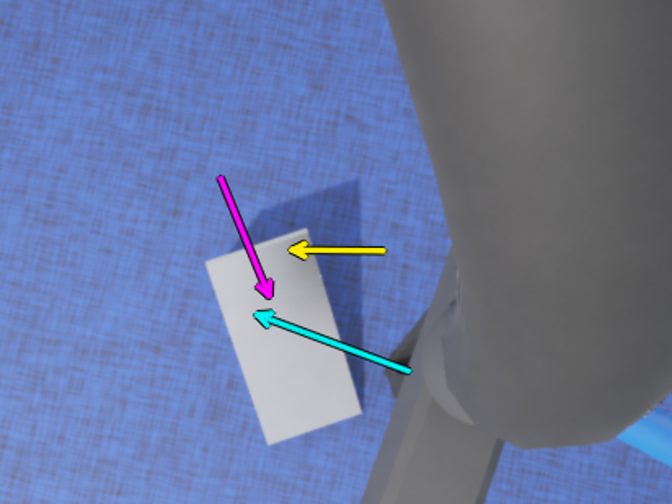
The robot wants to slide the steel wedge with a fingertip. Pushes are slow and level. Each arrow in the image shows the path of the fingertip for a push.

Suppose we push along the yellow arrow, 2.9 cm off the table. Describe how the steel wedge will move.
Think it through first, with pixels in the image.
The push goes from (383, 250) to (291, 249).
In the image, it goes mostly left.
The center of mass is at (277, 315).
The push's line passes above the center of mass.
Pushing left, above the center of mass, turns it counterclockwise.
Answer: It slides, and turns counterclockwise by about 20° (seen from above).
